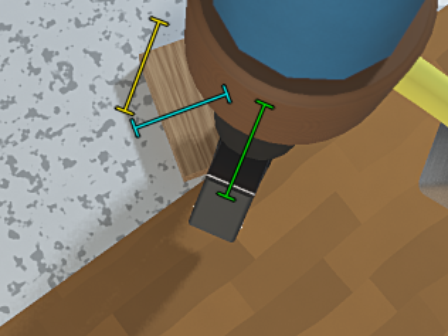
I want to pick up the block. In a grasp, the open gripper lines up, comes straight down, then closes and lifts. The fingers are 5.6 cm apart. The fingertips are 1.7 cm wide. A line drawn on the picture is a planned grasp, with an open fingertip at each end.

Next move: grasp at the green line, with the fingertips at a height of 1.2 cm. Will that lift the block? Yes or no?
No
